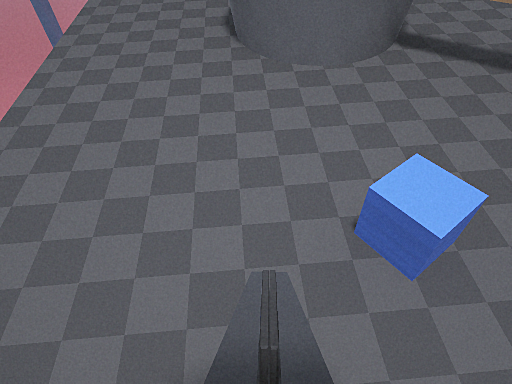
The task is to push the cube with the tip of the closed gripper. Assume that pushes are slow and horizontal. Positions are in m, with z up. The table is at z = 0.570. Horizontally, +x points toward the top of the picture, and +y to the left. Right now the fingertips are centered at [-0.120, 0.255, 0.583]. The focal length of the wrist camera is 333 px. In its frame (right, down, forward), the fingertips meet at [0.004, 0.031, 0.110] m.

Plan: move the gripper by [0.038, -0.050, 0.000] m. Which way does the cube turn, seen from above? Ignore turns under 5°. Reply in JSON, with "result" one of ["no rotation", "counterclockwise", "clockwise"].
{"result": "clockwise"}

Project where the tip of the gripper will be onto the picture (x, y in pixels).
[392, 195]

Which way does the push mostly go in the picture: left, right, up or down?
right

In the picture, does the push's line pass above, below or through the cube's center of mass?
Above it

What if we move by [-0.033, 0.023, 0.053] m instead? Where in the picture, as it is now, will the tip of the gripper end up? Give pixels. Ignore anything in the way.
[115, 329]

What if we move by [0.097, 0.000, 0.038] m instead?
[263, 40]

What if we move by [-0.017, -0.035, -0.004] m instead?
[384, 341]
